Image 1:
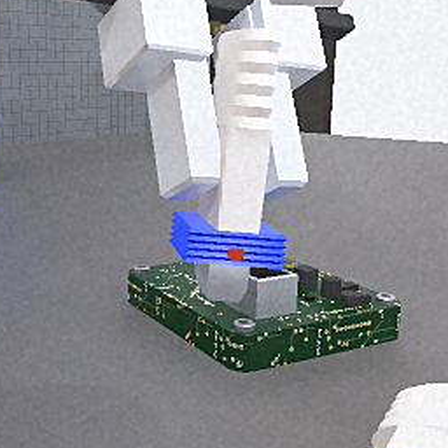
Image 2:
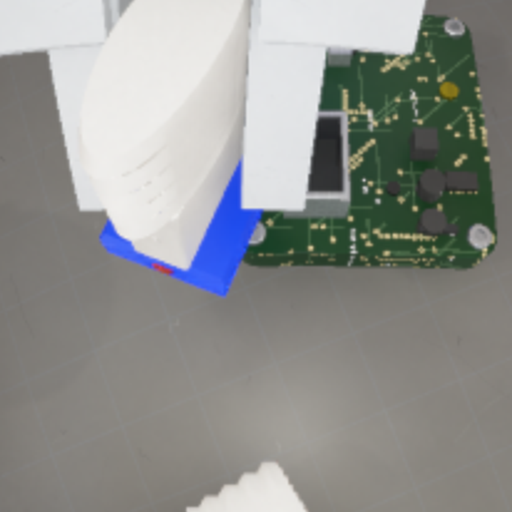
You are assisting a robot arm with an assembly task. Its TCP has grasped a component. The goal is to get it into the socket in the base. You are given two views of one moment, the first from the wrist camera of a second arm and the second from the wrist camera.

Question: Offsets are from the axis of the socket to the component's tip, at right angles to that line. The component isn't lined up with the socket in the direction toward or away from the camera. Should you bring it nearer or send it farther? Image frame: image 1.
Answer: Farther

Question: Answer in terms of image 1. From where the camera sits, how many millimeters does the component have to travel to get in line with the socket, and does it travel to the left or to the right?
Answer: 11.2 mm, to the right

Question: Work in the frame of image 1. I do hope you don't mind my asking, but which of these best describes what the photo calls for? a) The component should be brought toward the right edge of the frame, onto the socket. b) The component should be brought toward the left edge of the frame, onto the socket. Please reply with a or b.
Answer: a

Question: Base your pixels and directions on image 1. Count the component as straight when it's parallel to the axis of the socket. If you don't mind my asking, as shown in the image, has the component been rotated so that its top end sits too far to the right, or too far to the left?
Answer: Its top end sits 5° too far to the right.

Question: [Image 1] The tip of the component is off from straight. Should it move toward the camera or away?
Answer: away

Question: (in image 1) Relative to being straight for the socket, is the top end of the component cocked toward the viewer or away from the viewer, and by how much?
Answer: Away from the viewer, 4°
